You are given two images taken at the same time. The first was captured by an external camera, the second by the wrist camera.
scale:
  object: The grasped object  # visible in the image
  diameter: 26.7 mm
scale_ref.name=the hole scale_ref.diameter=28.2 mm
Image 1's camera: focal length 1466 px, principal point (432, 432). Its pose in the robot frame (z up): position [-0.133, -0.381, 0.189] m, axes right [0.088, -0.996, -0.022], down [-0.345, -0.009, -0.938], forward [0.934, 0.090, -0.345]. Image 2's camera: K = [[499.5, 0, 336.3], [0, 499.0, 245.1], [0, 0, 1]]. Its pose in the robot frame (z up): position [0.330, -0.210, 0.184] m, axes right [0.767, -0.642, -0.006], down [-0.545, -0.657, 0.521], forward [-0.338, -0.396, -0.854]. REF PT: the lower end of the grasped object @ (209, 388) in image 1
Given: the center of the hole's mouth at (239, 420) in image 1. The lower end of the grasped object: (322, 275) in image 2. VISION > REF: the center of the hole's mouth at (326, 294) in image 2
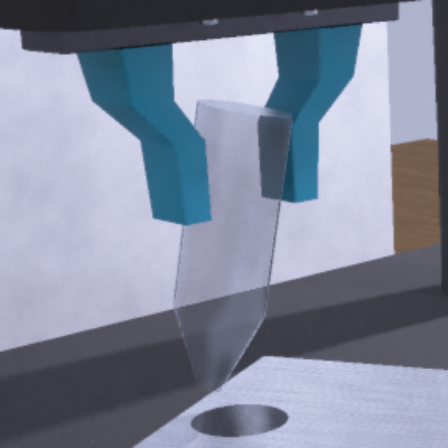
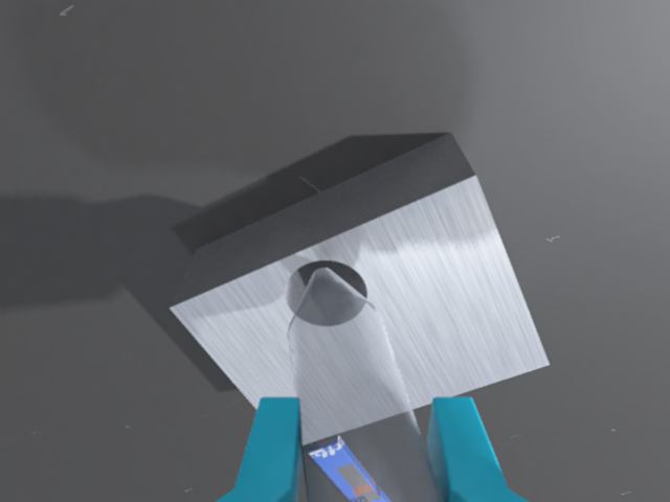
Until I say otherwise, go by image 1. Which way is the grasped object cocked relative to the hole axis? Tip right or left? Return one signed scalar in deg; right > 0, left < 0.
-11

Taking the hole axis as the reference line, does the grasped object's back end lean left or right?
right

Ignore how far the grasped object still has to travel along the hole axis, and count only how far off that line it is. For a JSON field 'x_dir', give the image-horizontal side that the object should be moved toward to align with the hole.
right

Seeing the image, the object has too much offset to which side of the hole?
The left

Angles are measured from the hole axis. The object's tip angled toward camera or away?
toward

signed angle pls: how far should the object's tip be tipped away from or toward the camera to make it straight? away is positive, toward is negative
+2°

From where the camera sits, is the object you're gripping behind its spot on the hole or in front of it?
Behind
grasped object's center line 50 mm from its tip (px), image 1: (230, 220)
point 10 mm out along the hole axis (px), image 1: (237, 387)
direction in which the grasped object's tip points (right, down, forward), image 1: [-0.16, 0.94, 0.29]
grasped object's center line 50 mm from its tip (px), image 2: (353, 410)
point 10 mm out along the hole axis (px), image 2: (325, 313)
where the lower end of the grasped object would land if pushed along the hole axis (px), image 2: (323, 263)
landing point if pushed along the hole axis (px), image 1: (211, 411)
